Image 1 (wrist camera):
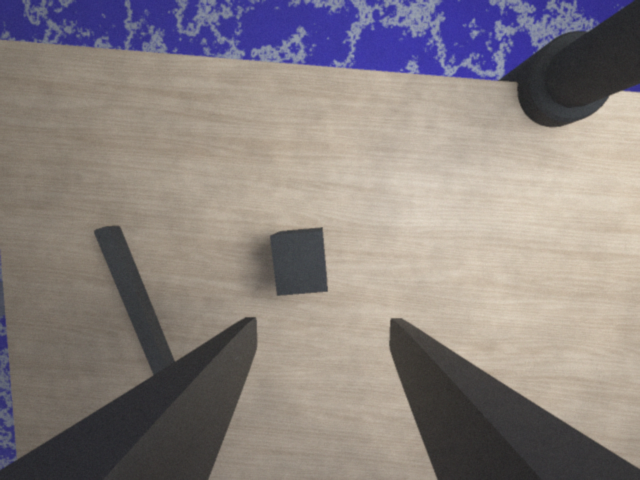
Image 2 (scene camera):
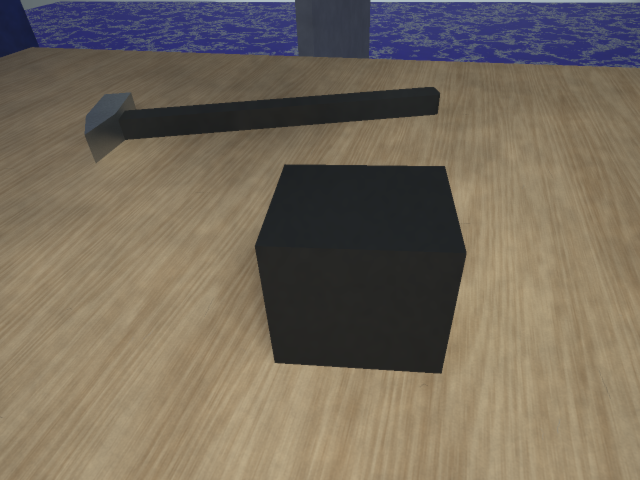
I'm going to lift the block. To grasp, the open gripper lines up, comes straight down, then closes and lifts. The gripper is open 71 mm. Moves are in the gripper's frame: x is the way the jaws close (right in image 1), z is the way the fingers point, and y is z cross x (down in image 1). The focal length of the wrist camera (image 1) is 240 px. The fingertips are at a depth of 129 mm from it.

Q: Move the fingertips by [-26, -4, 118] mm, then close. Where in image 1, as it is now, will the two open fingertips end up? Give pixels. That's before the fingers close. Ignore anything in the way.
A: [263, 270] and [332, 270]

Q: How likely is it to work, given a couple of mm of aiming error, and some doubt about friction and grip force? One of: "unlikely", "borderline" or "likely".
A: likely

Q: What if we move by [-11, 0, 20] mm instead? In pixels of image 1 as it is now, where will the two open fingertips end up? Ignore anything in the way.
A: [247, 315] and [362, 316]

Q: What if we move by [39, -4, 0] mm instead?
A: [329, 324] and [463, 325]
